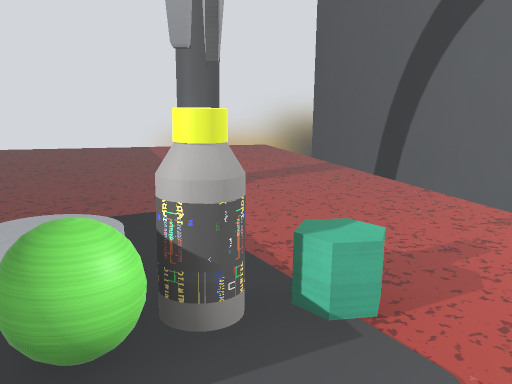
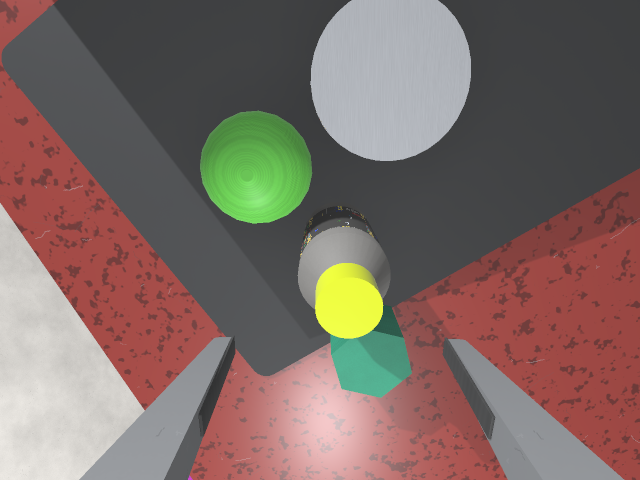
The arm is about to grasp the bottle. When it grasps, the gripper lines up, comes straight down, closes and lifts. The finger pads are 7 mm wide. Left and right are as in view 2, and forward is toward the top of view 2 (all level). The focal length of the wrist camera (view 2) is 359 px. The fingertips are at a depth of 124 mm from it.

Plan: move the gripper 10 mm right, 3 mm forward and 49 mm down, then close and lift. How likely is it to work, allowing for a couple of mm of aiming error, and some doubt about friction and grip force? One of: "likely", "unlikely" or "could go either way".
likely

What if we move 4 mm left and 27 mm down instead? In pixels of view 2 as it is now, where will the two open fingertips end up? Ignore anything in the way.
(239, 306) and (412, 308)

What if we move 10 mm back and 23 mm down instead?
(249, 333) and (422, 334)

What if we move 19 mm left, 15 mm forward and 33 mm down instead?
(205, 268) and (376, 269)

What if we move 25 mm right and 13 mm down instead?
(307, 324) and (497, 326)

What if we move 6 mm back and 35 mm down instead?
(254, 311) and (416, 312)

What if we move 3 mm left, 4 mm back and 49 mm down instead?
(252, 292) and (402, 293)

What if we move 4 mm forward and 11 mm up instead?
(225, 354) and (456, 356)
